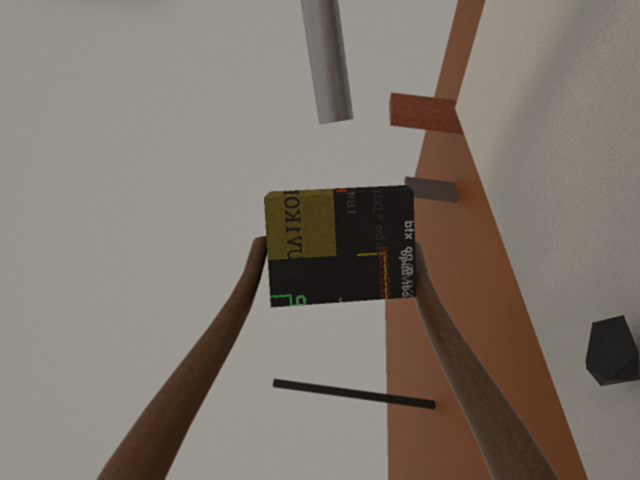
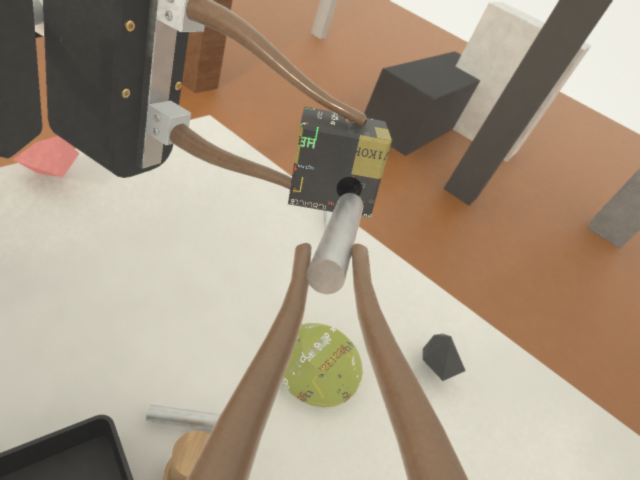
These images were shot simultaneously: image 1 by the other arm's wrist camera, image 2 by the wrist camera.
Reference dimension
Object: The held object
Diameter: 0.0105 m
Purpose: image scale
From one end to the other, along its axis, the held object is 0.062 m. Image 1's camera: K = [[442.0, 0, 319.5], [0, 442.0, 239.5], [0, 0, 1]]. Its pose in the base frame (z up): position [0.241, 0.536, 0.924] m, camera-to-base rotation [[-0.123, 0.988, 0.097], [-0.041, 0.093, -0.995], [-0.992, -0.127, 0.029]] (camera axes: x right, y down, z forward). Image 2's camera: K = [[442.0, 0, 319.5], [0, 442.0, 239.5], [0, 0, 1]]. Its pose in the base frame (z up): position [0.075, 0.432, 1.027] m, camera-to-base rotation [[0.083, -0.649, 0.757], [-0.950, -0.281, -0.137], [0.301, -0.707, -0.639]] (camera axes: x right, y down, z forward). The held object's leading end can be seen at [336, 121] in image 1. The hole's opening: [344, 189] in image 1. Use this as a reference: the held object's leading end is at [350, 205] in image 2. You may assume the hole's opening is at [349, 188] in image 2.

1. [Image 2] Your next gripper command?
Swing the held object's rear end 7 degrees right and 9 degrees farther from the camera, pivoting on its tip. Move the held object 2 mm farther from the camera. Then push it straight in.
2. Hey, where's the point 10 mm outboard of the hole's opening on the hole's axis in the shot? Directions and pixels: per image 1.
[343, 156]
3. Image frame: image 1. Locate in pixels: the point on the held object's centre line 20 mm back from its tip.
[326, 50]
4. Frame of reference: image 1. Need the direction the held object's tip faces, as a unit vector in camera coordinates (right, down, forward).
[0.15, 0.95, 0.26]
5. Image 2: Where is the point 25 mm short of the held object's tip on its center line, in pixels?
[342, 228]
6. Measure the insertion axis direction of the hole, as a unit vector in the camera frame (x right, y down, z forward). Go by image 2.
[0.03, -0.52, 0.86]
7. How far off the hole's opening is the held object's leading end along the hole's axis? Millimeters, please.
20 mm
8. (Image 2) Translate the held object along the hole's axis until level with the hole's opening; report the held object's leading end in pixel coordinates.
[348, 184]
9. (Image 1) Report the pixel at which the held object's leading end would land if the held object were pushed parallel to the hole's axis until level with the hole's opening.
[339, 189]
